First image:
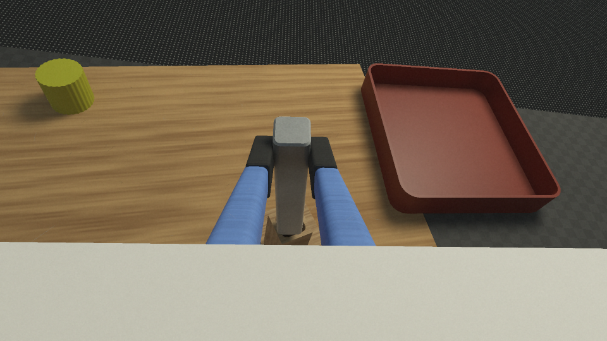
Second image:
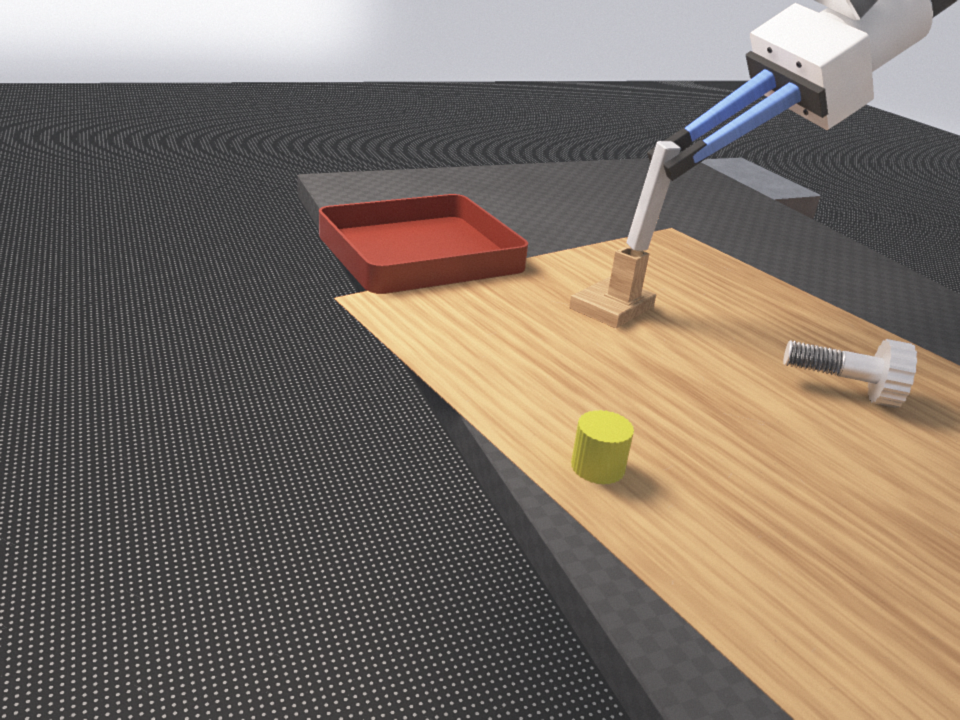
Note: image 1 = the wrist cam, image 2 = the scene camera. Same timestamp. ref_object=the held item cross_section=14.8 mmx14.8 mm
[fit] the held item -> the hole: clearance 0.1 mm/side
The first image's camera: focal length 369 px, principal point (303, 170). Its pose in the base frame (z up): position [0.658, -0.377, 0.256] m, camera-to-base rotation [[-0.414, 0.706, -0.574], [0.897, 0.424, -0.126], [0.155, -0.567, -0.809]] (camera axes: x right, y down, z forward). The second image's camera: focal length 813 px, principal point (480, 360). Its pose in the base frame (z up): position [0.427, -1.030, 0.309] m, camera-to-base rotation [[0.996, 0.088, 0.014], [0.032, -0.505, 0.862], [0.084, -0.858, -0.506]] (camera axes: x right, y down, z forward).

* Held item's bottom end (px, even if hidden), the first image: (289, 223)
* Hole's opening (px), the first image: (290, 223)
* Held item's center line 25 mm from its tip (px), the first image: (290, 204)
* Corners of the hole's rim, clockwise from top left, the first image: (274, 217), (296, 209), (306, 229), (284, 238)
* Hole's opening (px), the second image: (632, 252)
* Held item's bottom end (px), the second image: (637, 246)
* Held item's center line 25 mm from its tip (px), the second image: (645, 219)
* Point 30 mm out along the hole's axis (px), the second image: (639, 218)
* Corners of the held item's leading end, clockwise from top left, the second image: (626, 243), (639, 242), (647, 250), (634, 250)
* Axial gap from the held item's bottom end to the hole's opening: 5.4 mm
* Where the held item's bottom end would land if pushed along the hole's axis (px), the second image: (635, 252)
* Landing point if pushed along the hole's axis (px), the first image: (288, 227)

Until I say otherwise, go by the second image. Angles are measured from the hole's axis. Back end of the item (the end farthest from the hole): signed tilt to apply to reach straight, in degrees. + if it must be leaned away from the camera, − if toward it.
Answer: 4°

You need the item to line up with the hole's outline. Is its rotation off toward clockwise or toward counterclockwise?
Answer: It's off toward clockwise.

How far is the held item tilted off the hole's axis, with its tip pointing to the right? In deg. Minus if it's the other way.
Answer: -6

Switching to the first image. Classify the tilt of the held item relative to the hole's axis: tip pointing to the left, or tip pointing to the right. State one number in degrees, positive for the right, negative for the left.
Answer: 6
